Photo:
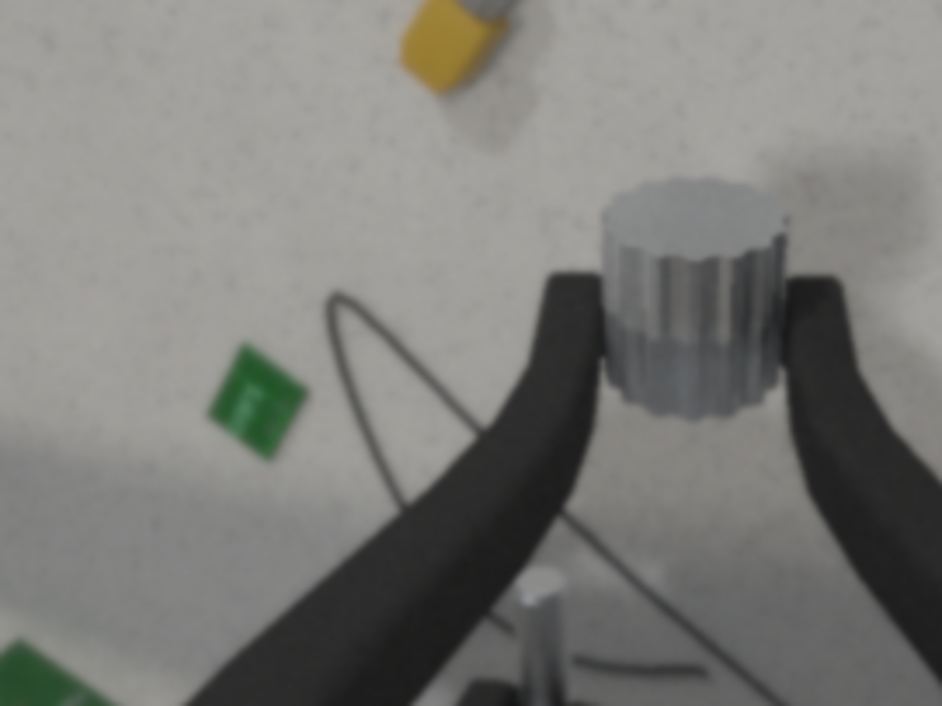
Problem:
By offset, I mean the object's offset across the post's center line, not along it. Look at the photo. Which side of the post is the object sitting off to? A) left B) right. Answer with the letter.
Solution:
B

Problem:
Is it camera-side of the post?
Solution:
Yes.
